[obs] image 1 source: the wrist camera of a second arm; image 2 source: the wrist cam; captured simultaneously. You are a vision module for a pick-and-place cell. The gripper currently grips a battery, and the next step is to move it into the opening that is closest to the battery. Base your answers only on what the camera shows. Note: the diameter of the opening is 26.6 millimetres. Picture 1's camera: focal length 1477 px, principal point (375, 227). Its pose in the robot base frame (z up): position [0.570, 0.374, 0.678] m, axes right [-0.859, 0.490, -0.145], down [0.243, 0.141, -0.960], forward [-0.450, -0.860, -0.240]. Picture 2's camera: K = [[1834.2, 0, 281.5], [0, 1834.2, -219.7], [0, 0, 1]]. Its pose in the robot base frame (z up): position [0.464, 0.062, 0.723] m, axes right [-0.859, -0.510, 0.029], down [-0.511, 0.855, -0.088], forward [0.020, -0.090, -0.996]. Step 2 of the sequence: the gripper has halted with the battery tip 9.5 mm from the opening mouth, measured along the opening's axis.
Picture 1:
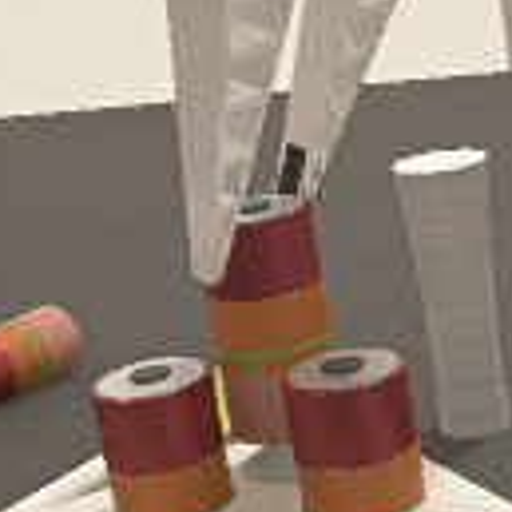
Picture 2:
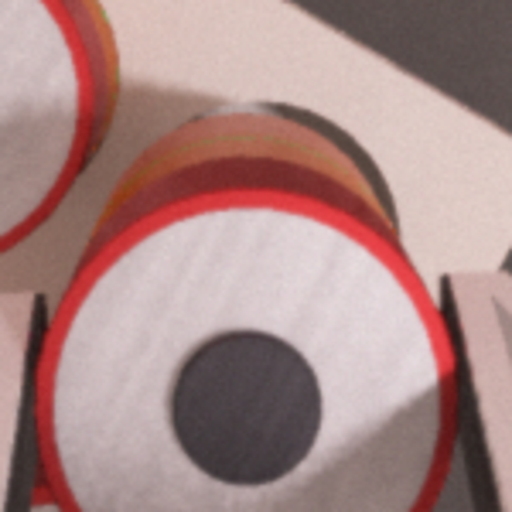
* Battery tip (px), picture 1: (288, 423)
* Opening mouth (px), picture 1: (299, 459)
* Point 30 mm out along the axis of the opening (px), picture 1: (277, 334)
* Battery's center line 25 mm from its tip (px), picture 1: (270, 318)
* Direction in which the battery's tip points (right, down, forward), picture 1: [0.15, 0.96, 0.24]
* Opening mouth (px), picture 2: (259, 244)
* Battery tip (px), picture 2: (241, 261)
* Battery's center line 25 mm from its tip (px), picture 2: (244, 320)
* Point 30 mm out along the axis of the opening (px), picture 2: (265, 309)
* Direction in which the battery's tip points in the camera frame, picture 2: [-0.03, 0.09, 1.00]
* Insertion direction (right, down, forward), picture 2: [-0.03, 0.09, 1.00]
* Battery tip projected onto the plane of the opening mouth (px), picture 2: (241, 244)
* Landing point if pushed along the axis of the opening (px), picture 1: (294, 462)

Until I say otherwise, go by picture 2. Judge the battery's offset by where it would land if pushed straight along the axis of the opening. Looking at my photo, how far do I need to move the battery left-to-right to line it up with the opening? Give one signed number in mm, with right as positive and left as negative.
+2 mm

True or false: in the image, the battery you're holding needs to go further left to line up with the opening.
False

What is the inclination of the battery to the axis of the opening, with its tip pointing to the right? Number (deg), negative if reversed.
0

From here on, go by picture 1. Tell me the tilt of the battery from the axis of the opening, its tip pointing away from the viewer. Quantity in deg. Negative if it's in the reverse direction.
0
